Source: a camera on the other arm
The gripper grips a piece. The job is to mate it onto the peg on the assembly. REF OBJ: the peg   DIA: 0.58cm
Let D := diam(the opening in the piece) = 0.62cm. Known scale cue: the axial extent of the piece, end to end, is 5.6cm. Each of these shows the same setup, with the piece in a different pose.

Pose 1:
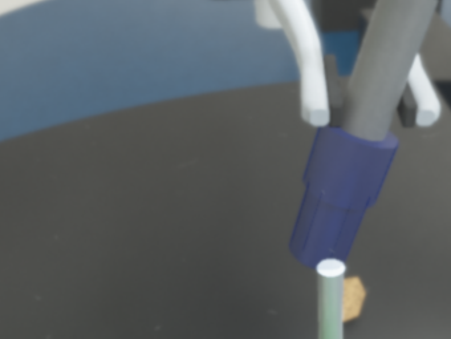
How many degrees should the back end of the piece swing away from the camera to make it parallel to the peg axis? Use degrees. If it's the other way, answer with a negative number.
-0.9
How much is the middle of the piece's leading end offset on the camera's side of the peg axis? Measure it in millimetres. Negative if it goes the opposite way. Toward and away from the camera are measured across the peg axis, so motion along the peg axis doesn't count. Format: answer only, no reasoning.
+0.3
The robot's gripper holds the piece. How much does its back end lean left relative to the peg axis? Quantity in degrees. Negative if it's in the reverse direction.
-16.6
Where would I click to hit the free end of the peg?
(330,267)
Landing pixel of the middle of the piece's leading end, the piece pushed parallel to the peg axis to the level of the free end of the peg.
(317,268)

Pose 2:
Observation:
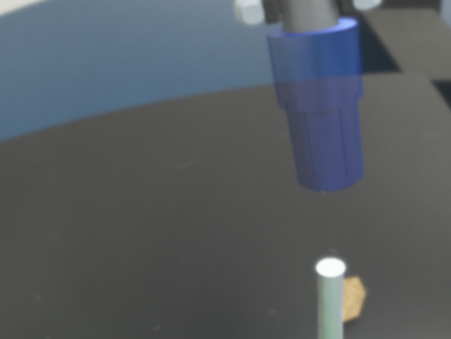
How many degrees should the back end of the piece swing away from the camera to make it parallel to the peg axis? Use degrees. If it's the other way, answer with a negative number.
+0.9
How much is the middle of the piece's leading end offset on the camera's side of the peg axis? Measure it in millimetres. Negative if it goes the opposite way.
0.0
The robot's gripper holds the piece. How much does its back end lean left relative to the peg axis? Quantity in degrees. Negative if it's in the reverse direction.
+6.7
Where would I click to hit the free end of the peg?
(330,267)
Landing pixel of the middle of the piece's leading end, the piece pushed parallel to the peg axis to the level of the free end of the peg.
(330,267)

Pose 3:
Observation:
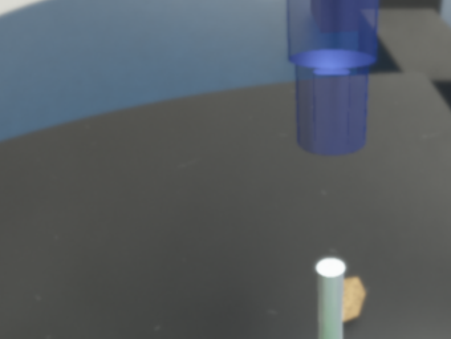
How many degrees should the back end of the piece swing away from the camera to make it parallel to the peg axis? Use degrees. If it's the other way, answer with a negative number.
0.0
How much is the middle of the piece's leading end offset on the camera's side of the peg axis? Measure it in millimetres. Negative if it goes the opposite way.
0.0
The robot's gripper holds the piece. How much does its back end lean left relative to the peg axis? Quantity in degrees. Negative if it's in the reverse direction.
0.0
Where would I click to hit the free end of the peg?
(330,267)
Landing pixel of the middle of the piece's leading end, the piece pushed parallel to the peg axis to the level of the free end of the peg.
(330,267)

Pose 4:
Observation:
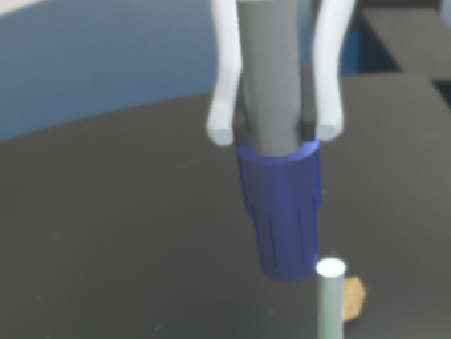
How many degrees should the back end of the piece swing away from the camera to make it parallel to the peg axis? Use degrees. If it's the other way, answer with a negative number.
+4.0
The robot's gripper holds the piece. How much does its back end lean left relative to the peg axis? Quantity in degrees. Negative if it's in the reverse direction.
+1.7
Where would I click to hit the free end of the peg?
(330,267)
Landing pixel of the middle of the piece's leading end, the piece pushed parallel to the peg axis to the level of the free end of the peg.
(289,267)

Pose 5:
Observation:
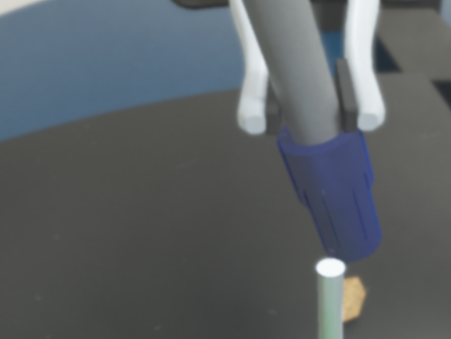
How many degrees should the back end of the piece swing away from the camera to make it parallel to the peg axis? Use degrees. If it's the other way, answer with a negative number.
+11.4
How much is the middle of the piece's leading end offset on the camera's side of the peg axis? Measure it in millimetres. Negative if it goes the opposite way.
-1.9
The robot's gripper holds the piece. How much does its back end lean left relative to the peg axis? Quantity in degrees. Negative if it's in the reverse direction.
+13.8
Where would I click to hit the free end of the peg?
(330,267)
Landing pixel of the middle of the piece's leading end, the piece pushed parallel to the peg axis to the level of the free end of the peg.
(351,262)

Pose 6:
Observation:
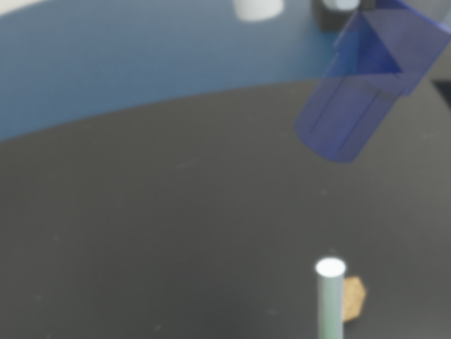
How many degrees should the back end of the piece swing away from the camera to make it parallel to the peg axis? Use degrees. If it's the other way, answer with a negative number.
+7.1
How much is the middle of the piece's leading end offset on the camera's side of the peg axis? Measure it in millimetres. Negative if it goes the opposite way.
+1.8
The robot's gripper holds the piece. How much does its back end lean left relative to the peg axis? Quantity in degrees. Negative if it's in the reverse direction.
-29.0
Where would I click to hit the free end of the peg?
(330,267)
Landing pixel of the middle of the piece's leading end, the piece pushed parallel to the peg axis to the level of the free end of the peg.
(325,272)

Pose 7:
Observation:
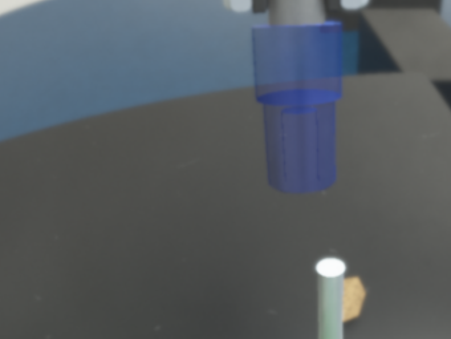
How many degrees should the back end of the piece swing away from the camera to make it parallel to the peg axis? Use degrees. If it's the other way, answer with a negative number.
-5.8
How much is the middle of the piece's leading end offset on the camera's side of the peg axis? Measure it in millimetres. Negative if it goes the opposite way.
+2.6
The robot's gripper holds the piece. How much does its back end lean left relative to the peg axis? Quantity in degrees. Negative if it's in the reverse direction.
+0.7
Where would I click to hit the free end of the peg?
(330,267)
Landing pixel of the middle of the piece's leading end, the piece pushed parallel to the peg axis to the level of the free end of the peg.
(305,275)

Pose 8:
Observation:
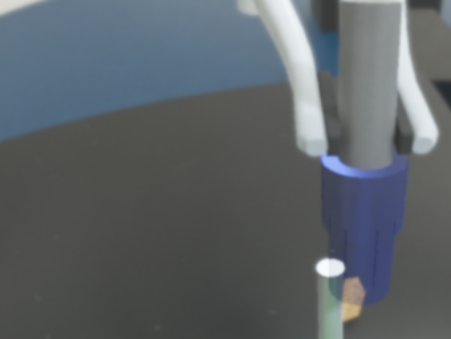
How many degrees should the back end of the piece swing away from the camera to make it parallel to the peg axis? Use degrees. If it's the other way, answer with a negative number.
0.0
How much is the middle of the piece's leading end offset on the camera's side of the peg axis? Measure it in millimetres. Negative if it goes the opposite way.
+6.6
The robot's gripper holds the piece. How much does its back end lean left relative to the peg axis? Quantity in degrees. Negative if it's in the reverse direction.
0.0
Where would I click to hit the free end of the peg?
(330,267)
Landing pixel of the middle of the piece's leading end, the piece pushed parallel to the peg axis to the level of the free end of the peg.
(358,288)
